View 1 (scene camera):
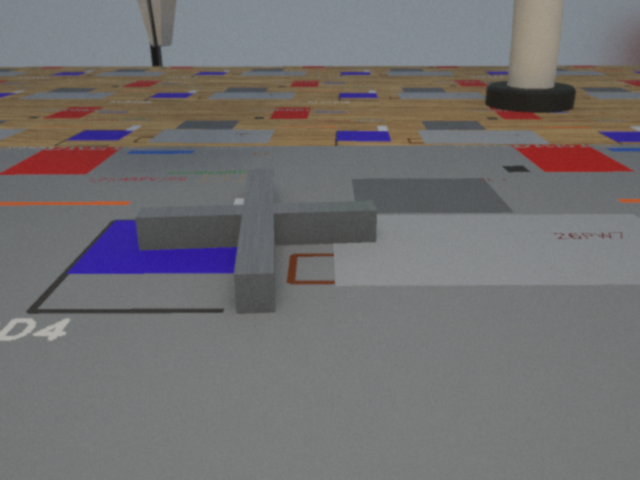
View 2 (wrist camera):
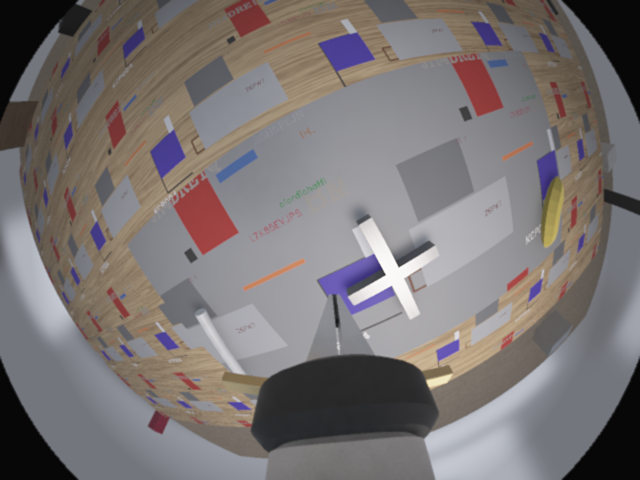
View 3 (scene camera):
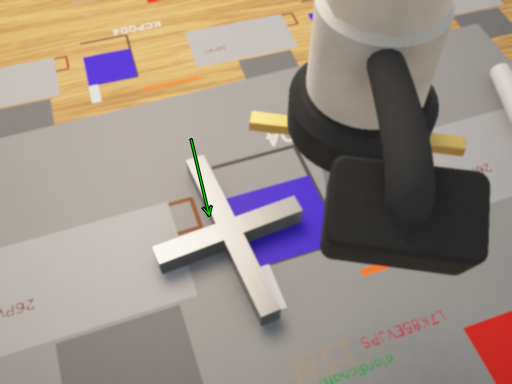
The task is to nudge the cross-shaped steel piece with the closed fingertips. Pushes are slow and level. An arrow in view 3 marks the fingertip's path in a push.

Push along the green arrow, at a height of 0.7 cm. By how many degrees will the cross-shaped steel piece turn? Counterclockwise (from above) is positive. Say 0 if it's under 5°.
6
